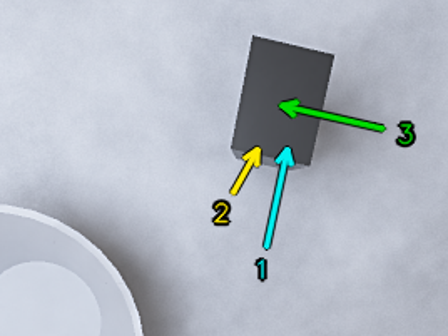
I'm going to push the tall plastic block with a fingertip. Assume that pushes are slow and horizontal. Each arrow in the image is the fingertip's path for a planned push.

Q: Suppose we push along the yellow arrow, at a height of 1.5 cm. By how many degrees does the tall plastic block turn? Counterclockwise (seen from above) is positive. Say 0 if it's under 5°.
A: 0
